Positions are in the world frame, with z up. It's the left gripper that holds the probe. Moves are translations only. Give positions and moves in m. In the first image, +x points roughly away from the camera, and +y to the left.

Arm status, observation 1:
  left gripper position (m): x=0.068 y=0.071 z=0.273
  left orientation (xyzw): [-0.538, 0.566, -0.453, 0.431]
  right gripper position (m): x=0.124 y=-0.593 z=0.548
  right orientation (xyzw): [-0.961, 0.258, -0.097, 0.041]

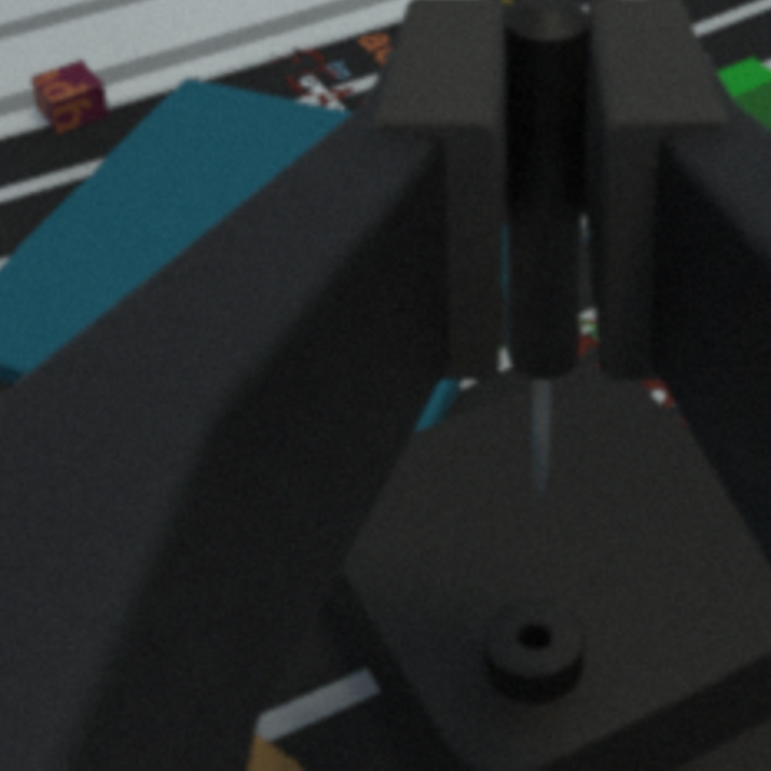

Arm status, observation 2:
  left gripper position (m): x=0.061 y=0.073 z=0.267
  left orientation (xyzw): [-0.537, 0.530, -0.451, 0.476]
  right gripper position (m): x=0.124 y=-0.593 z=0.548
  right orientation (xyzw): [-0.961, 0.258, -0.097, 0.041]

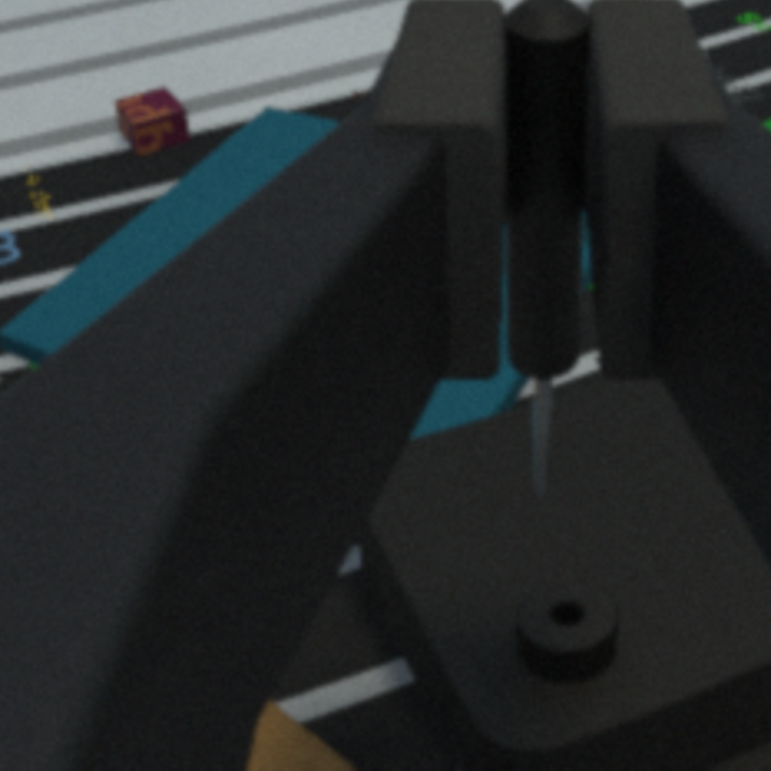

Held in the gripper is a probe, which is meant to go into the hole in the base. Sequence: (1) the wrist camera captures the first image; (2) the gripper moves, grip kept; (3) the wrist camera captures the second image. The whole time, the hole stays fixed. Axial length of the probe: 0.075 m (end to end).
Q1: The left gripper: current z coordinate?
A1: 0.267 m
